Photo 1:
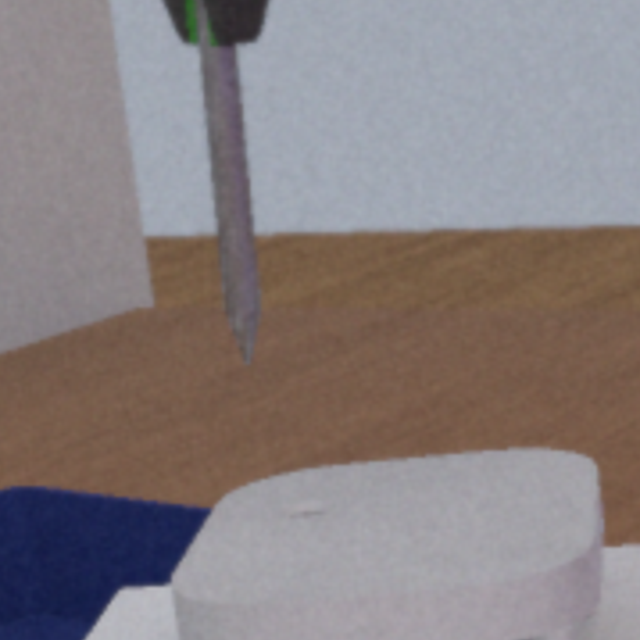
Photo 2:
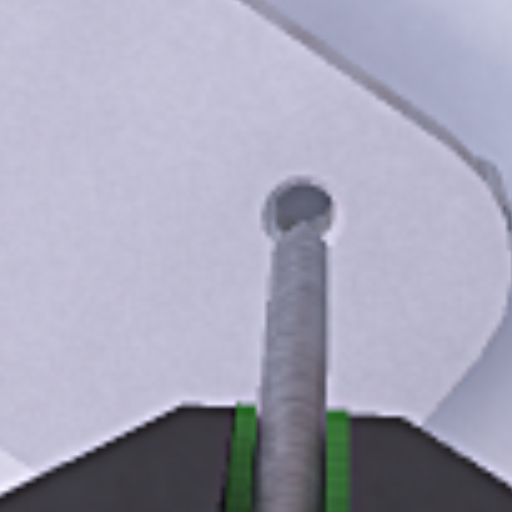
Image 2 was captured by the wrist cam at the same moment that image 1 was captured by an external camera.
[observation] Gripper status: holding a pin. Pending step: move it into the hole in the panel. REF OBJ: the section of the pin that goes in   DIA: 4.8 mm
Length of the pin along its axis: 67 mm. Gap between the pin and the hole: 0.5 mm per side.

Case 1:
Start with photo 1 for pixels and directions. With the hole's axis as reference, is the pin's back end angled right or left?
right
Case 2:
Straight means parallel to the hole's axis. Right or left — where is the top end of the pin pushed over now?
It is pushed over to the right.
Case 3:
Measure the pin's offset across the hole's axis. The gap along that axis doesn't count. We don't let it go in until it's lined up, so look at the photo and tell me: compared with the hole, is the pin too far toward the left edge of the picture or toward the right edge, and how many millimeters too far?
Toward the left edge, 5 mm
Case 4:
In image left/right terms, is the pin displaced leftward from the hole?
Yes
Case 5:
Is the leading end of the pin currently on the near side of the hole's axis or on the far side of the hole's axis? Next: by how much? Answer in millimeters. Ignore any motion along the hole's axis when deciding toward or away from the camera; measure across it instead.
3 mm to the near side
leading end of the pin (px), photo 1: (248, 363)
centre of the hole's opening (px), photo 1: (306, 508)
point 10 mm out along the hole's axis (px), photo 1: (296, 435)
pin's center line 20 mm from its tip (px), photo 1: (233, 210)
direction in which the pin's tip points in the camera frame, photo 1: [0.10, 0.98, 0.19]
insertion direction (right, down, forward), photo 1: [0.14, 0.97, 0.19]
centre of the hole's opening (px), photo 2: (304, 216)
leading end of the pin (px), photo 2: (302, 226)
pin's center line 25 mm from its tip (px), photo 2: (295, 340)
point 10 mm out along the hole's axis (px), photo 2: (304, 249)
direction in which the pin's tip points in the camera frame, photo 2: [0.15, -0.40, 0.90]
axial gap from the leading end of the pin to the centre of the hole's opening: 21 mm
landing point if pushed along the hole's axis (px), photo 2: (301, 159)
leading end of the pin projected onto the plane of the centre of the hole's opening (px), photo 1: (270, 519)
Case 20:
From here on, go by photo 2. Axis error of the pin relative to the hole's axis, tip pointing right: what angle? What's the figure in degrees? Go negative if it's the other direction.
1.2
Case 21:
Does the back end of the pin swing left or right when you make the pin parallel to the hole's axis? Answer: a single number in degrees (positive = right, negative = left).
1.2
